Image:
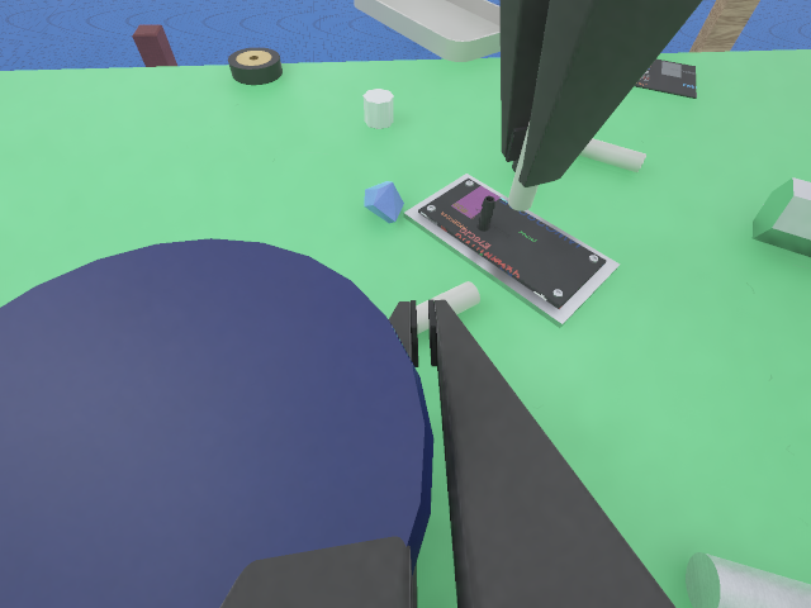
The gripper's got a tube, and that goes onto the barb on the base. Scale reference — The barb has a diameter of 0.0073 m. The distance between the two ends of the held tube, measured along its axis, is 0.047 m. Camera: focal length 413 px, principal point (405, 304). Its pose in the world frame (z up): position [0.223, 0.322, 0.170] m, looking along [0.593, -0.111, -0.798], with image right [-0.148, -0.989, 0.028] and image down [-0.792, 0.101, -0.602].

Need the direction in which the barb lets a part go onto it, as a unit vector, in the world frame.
[0.00, 0.00, -1.00]
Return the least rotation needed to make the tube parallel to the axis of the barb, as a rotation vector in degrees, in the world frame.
[3, 6, 0]
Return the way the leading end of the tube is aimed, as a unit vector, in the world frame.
[0.10, -0.05, -0.99]
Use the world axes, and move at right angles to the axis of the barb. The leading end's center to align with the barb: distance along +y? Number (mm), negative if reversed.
+14
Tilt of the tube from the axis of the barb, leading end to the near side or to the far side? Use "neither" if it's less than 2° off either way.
far side
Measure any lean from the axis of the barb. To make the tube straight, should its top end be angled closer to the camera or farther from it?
It should be angled farther from the camera.
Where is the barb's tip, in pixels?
(489, 199)
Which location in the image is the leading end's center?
(519, 202)
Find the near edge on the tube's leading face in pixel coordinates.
(517, 211)
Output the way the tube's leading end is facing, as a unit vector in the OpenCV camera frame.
[0.01, 0.52, 0.86]
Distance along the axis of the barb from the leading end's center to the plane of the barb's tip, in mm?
3 mm
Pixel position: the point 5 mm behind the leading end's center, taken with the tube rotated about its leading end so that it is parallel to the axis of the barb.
(522, 194)
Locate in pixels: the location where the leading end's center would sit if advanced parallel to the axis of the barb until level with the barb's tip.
(518, 206)
